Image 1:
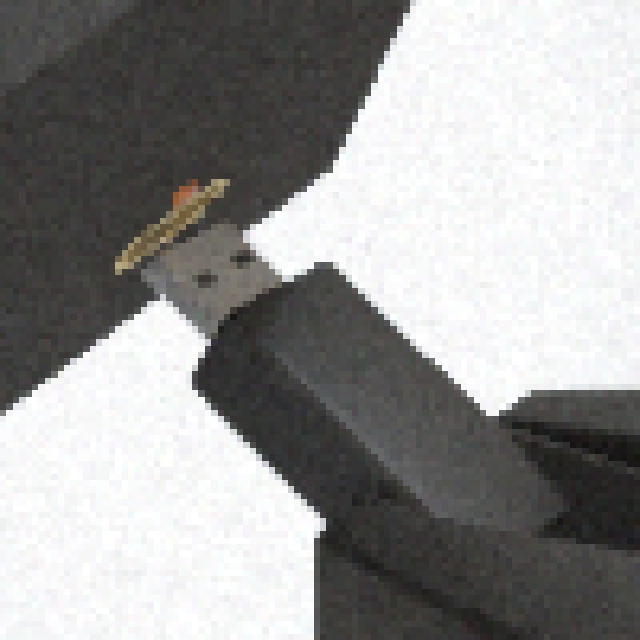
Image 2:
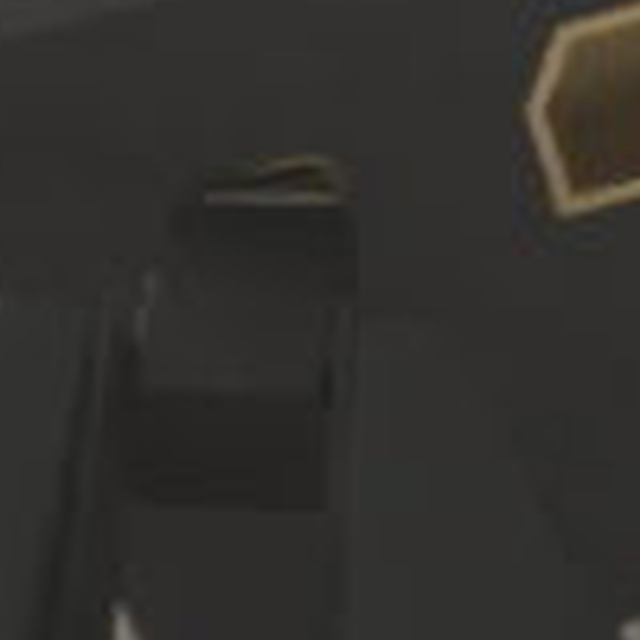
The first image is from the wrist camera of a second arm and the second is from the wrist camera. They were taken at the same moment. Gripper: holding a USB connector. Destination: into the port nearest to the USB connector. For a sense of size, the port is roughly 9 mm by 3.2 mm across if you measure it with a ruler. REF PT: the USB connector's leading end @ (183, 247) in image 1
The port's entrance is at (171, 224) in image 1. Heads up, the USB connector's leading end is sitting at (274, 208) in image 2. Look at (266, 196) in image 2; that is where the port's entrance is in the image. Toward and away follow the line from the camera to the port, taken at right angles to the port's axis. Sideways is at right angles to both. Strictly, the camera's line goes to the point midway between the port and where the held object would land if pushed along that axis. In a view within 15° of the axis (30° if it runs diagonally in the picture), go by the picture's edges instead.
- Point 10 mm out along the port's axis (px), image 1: (275, 329)
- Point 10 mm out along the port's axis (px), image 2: (246, 258)
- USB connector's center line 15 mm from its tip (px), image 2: (253, 318)
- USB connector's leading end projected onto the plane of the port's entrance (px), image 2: (277, 197)
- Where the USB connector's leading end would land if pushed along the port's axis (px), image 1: (164, 228)

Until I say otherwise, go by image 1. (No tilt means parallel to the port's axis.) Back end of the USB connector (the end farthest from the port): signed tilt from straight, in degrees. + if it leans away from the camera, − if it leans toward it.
-3°

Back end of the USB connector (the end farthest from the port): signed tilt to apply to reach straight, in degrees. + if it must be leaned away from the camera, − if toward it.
3°

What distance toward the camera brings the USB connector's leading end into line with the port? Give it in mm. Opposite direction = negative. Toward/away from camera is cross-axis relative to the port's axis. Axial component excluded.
-0.5

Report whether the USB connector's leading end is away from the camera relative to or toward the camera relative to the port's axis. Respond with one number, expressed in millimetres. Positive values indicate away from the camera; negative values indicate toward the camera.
-0.5

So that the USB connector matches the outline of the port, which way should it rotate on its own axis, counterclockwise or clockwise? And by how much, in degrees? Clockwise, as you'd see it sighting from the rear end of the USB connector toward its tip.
16 degrees counterclockwise

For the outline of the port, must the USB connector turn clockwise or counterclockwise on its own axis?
Counterclockwise

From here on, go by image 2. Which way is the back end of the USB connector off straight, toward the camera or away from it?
Away from the camera, by 2°.

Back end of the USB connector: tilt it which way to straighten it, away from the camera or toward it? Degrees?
Toward the camera, 2°

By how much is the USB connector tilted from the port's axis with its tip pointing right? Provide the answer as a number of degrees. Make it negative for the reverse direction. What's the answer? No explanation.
-3
